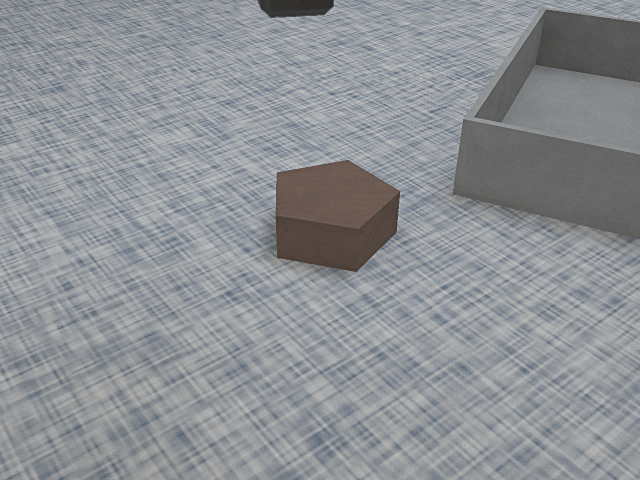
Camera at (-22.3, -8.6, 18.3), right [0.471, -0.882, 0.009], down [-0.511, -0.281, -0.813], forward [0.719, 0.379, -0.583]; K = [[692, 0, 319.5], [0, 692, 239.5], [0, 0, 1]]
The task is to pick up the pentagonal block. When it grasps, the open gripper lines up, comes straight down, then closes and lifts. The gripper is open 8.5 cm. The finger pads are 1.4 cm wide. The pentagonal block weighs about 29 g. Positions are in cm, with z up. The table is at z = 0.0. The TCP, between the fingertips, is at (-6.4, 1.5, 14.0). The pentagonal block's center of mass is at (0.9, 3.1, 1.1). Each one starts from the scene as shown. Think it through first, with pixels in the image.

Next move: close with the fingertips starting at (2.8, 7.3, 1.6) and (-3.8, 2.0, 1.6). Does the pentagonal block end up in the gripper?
Open fingertips: (273, 162) and (300, 268)
Their height above the table: 1.6 cm
Way in: clear.
The fingers overlap it by 0.6 cm from their tips.
Width at the pads: 4.1 cm
Once gripped, the pads press on it about 20° from head-on.
Weight: about 29 g
Center of mass: (331, 213), 2.1 cm horizontally from the middle of where it's gripped
The pads can hold that.
Answer: Yes

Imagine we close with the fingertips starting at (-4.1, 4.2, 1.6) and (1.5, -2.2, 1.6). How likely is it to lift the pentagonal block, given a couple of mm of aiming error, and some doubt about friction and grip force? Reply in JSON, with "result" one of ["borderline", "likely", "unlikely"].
Open fingertips: (250, 256) and (449, 230)
Their height above the table: 1.6 cm
Way in: clear.
The fingers overlap it by 0.7 cm from their tips.
They meet a corner or a slope.
That's too steep for friction to hold.
Answer: {"result": "unlikely"}

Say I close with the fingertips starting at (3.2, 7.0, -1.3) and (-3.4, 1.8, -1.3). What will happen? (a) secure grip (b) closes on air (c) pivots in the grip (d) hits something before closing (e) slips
Open fingertips: (283, 210) and (311, 320)
Their height above the table: -1.3 cm
Way in: a finger hits the table at (299, 300).
Answer: d

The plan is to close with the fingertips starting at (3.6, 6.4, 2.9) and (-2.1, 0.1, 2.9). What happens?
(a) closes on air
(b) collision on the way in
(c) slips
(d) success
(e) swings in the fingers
Open fingertips: (296, 137) and (365, 233)
Their height above the table: 2.9 cm
Way in: clear.
Between the pads: nothing. They close 0.6 cm short of it.
Answer: a

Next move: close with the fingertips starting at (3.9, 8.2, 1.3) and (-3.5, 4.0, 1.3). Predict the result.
Open fingertips: (270, 155) and (260, 256)
Their height above the table: 1.3 cm
Way in: clear.
The fingers overlap it by 1.0 cm from their tips.
They only catch its edge, so the first finger pushes it aside.
Answer: A finger catches its edge, and pushes it aside.
